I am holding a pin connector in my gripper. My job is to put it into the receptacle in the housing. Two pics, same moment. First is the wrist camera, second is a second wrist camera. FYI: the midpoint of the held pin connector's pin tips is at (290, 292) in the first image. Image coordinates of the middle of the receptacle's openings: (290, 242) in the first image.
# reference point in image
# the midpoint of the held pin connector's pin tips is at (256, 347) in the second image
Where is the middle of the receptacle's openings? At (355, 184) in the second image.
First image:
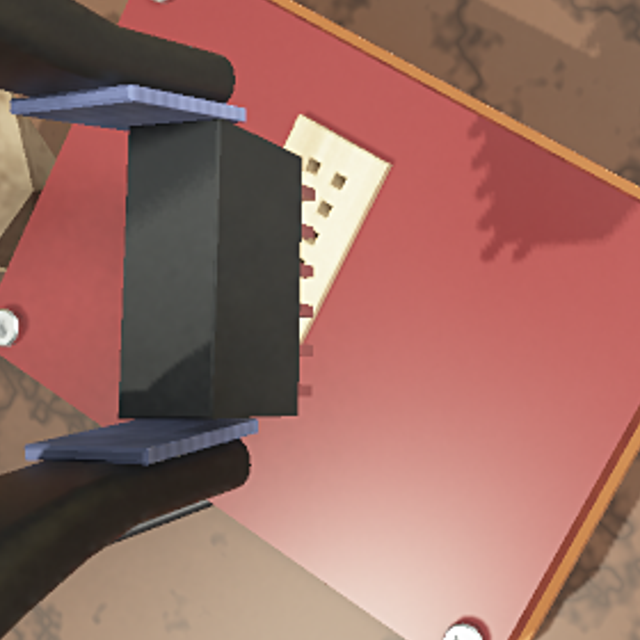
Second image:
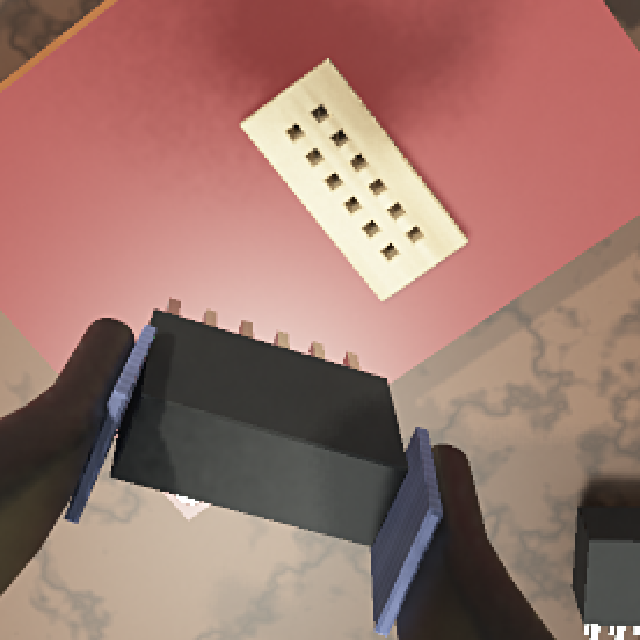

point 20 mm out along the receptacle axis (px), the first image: (223, 240)
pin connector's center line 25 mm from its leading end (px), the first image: (181, 270)
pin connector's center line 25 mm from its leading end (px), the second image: (261, 461)
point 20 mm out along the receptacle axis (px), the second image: (356, 228)
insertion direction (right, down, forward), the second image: [0.01, -0.23, 0.97]
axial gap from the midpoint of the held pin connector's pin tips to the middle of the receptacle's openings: 31.8 mm
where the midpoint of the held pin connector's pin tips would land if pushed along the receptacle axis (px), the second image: (273, 258)
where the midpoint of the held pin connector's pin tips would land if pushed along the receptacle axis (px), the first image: (388, 286)
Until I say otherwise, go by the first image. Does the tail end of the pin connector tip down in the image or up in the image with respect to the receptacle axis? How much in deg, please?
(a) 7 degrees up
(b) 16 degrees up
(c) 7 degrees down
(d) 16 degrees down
a
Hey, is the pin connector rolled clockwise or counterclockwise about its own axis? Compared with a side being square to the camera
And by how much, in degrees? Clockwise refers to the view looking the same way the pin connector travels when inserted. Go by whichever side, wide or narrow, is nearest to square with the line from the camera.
counterclockwise, 12 degrees
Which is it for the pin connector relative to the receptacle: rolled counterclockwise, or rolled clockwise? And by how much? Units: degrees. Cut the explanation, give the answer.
counterclockwise, 31 degrees
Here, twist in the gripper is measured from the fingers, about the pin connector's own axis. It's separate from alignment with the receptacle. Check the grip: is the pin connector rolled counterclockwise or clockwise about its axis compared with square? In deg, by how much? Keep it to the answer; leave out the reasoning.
0 degrees
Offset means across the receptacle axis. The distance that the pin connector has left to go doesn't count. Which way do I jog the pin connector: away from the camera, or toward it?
away
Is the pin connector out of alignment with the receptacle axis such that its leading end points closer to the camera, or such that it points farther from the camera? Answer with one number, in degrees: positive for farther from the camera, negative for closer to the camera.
+1
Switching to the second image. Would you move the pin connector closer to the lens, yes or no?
Yes
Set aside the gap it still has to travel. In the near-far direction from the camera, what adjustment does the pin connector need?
Move it nearer the camera.
